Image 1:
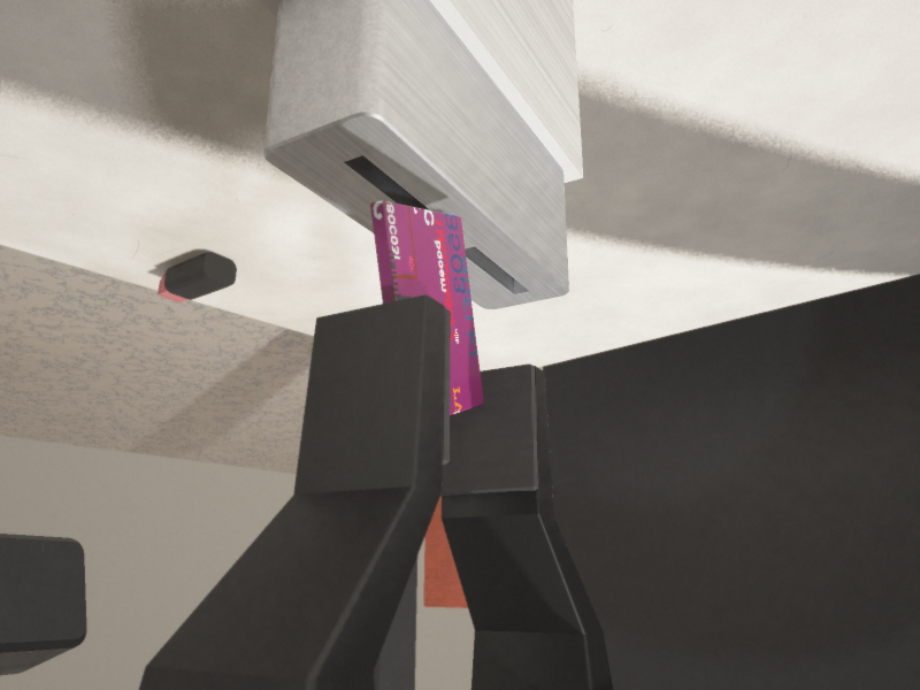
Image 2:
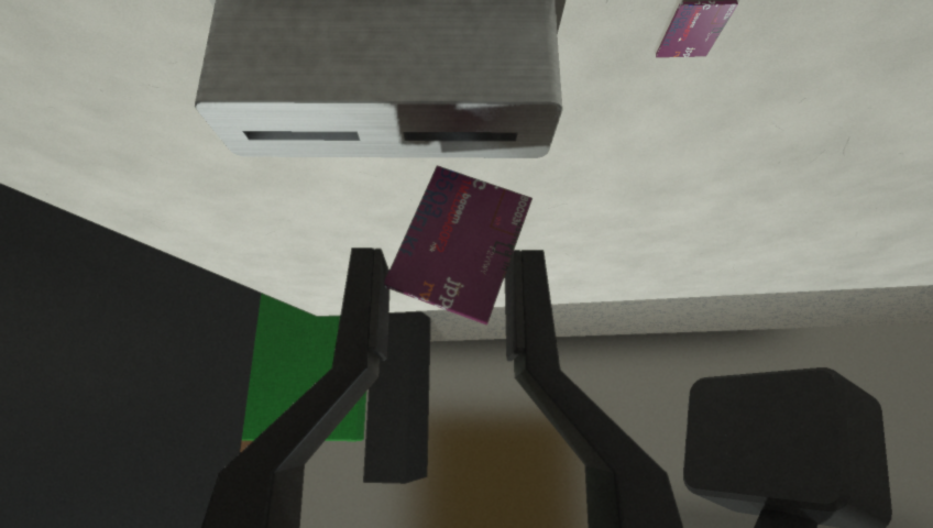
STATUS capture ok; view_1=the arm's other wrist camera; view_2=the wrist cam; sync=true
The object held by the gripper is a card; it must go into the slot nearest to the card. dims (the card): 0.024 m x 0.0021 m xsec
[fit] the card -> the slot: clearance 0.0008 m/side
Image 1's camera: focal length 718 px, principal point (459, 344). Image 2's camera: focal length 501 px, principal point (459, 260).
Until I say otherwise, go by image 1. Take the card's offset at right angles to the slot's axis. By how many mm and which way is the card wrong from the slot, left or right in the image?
3.2 mm right
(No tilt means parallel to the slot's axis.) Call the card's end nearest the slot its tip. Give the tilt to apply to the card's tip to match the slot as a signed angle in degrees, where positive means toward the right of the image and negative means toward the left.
+9°
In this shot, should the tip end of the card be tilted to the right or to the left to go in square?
It should be tilted to the right.
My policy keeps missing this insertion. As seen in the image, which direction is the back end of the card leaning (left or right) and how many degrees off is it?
Right, 9 degrees
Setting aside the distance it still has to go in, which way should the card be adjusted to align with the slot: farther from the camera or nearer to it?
Farther
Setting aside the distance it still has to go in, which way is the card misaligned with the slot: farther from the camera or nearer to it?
Nearer
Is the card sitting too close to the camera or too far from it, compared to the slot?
Too close
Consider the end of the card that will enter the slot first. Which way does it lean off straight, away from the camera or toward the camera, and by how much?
Toward the camera, 18°
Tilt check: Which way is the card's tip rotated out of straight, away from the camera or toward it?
The tip is rotated 18° toward the camera.
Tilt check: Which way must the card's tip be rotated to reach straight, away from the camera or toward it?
The tip must be rotated 18° away from the camera.
